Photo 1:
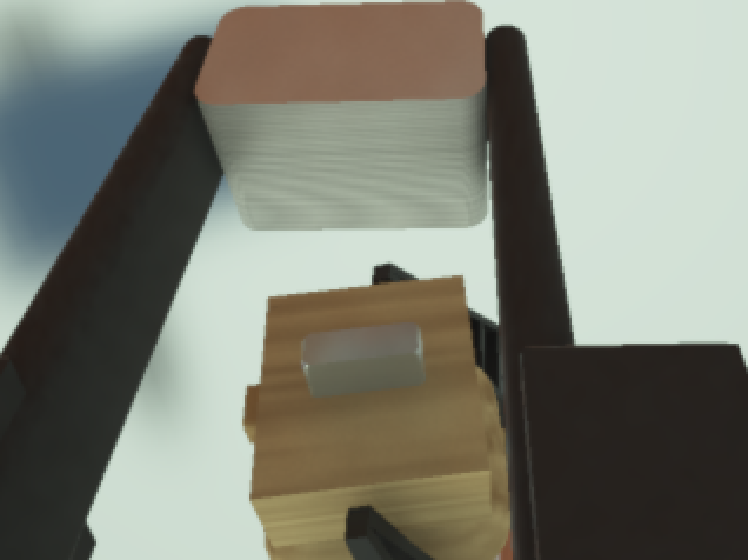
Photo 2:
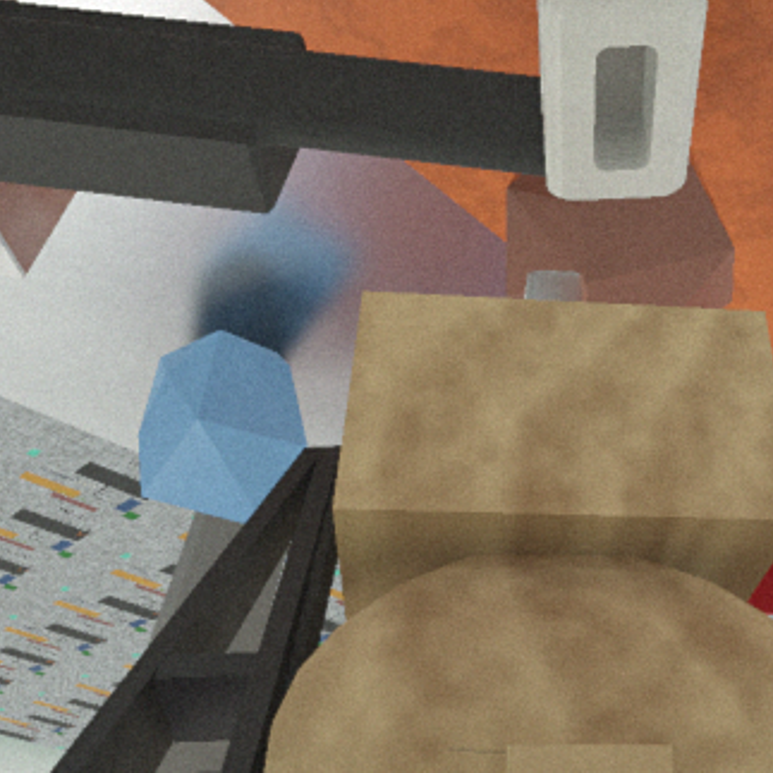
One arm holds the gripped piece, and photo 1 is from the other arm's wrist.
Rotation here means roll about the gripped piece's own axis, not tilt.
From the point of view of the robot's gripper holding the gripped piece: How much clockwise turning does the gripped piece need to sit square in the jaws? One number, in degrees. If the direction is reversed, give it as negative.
-7

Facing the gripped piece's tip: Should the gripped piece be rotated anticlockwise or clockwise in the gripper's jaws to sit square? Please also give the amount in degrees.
Clockwise, 7°

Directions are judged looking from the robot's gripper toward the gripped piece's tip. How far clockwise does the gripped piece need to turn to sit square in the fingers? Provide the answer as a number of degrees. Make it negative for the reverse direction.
-7

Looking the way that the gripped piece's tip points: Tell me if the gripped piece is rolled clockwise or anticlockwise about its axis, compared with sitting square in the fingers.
Clockwise
